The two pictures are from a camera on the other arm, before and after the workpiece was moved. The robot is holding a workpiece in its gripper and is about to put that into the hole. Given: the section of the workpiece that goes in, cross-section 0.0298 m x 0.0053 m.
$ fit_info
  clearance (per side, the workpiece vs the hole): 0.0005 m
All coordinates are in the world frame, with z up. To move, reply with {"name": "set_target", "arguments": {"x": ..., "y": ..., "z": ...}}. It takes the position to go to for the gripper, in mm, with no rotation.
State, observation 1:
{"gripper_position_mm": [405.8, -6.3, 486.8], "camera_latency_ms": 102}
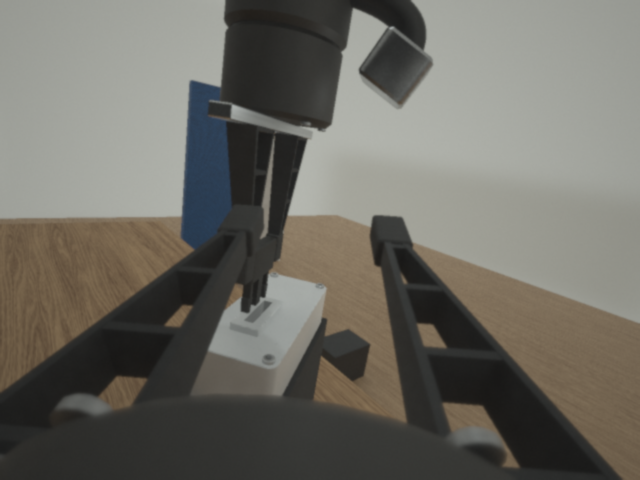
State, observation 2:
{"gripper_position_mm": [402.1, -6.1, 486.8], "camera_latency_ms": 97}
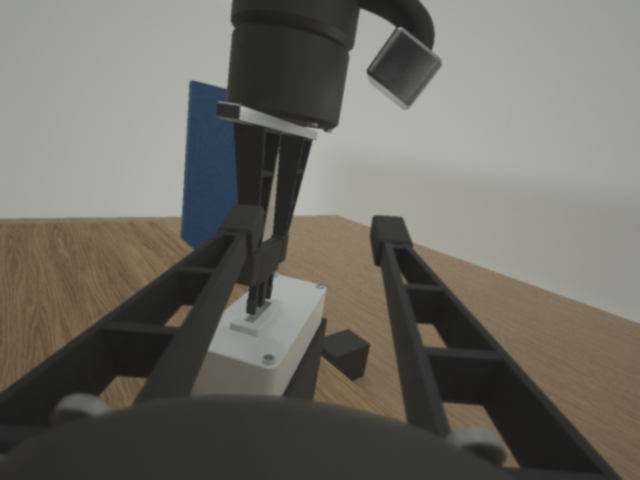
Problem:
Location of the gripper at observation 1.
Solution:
[405.8, -6.3, 486.8]

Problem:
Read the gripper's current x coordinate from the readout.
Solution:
402.1
